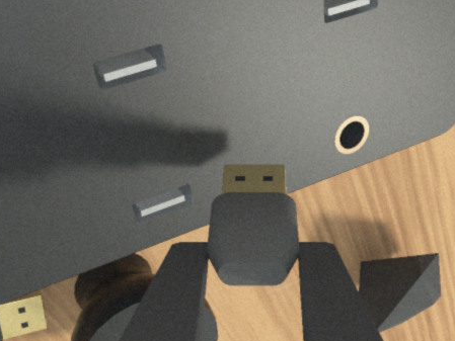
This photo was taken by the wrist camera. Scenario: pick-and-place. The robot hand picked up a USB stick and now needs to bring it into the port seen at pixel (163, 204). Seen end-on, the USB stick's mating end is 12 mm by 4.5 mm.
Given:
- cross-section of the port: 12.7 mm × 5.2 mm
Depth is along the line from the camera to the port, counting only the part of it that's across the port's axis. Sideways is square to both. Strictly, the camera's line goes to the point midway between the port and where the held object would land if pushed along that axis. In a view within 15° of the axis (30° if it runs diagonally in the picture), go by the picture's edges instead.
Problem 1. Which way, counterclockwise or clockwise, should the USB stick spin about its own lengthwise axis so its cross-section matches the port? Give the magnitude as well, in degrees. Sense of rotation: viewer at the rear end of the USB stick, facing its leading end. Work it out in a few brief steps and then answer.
Across its leading end, its midline runs from (224, 173) to (284, 173)
Matched to the port, that would run from (224, 176) to (284, 170)
So it's rolled about 6° clockwise
Final answer: Counterclockwise, 6°
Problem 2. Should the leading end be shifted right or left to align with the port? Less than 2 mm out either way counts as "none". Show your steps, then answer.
Leading end at (254, 173), port at (163, 204)
Gap along the axis ≈ 7.8 mm
Pushed straight in, it lands at (237, 156)
Its miss has a component of 86.5 px right
Scale that way ≈ 4.85 px/mm
Offset = 86.5 / 4.85 = 17.8 mm
Final answer: Left
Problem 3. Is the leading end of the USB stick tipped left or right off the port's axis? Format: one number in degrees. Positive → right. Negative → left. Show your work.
Leading end at (254, 173)
30 mm back along its center line: (252, 268)
If it were straight, that would be at (336, 253)
The difference has a component of 73.4 px left
At about 6.08 px/mm, that's 73.4 / 6.08 = 12.1 mm
Its rear end leans asin(12.1 / 30) = 24° that way, so its leading end points right
Final answer: 24
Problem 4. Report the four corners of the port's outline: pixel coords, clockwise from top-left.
(131, 204), (189, 183), (194, 203), (137, 225)
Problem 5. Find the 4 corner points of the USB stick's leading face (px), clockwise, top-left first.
(223, 163), (284, 163), (284, 183), (224, 183)
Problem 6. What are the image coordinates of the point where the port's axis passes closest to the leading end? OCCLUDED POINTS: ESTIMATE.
(177, 223)
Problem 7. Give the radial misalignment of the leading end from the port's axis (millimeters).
18.1 mm
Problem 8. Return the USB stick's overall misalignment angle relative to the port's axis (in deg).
28°
